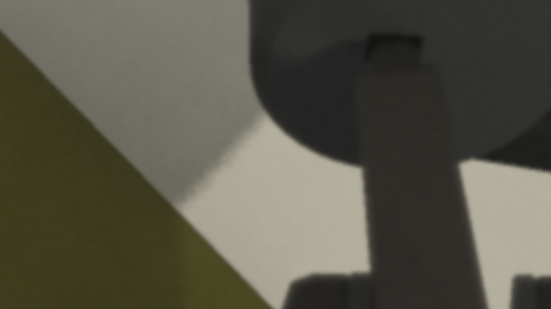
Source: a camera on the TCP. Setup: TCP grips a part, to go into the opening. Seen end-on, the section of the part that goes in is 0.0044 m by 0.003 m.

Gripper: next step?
Roll the part 10 degrees clockwise, as seen from its rear end. Then guide it straight in.
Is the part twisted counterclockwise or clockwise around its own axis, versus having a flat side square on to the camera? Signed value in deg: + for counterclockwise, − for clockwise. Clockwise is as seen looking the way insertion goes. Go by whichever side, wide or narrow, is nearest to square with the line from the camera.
-5
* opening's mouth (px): (393,49)
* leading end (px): (392,50)
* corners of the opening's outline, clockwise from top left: (370,33), (423,36), (416,64), (364,62)
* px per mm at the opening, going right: 11.3
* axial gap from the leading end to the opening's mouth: 0.2 mm
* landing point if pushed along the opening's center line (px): (392,48)
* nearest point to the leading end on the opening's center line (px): (393,50)
